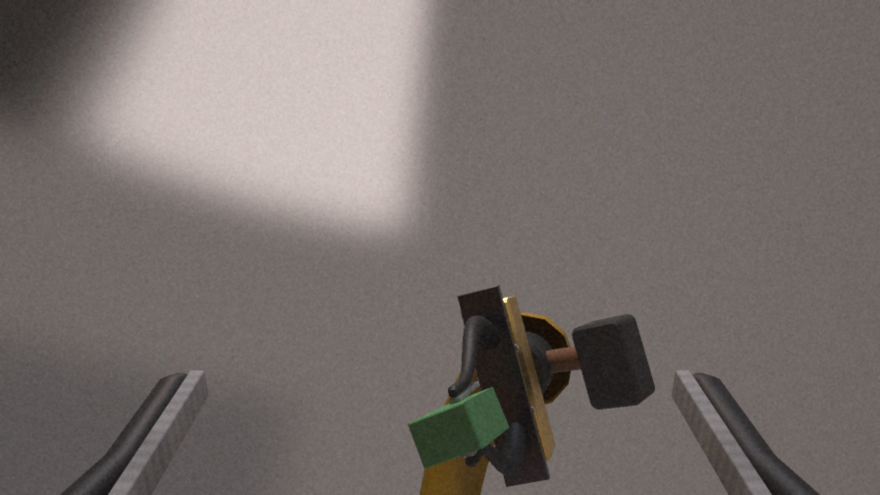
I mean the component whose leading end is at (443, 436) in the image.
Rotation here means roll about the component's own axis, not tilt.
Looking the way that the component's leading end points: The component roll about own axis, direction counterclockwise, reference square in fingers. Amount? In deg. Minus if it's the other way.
-9
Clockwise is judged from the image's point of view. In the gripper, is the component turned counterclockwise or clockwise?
counterclockwise
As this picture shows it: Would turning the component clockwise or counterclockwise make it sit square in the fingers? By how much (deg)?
9° clockwise
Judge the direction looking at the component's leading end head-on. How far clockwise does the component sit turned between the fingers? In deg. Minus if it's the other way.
-9
